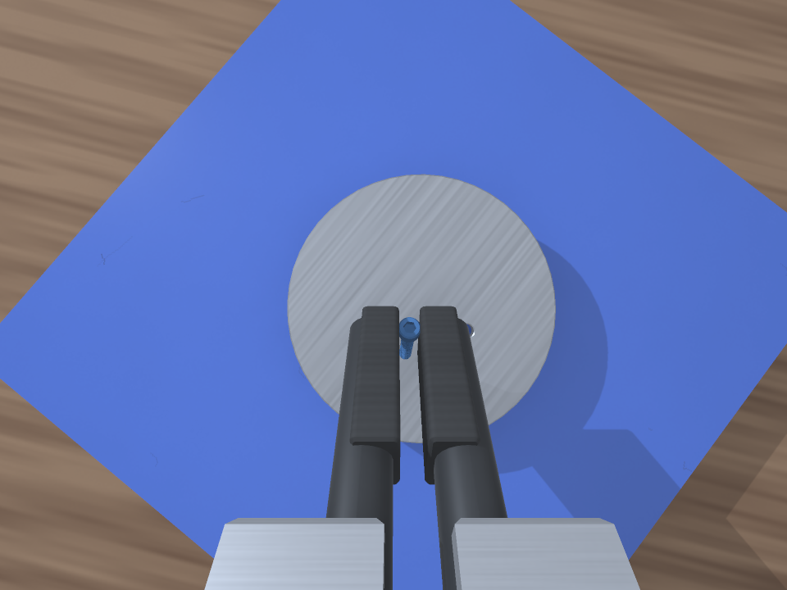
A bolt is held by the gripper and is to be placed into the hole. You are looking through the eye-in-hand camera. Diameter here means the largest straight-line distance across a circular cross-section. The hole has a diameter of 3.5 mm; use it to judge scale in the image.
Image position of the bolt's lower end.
[405, 353]

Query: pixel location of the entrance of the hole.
[467, 330]

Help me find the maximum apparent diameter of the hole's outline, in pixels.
14 px

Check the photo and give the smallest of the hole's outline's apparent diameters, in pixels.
13 px

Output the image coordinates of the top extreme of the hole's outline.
[467, 324]

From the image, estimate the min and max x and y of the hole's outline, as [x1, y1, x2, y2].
[460, 324, 473, 337]

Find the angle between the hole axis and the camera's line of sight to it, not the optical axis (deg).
12°

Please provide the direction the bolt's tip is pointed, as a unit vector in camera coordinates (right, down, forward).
[-0.02, 0.42, 0.91]

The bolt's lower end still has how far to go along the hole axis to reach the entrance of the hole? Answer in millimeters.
Can't tell exactly when looking along the axis: roughly 0 to 5 mm. A side view would help.

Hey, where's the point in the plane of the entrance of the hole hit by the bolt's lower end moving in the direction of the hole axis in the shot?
[404, 352]

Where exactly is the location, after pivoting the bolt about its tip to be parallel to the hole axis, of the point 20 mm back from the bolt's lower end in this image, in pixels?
[408, 365]

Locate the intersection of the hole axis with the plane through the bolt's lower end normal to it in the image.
[469, 331]

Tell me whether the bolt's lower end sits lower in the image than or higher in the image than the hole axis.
Lower

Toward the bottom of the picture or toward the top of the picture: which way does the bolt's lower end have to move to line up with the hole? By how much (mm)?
Up, 5.6 mm

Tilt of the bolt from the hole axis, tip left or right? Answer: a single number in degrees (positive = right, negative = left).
-1

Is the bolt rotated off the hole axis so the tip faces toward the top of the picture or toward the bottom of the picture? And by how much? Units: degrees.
Down, 22°

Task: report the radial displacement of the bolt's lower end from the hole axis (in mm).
17.3 mm
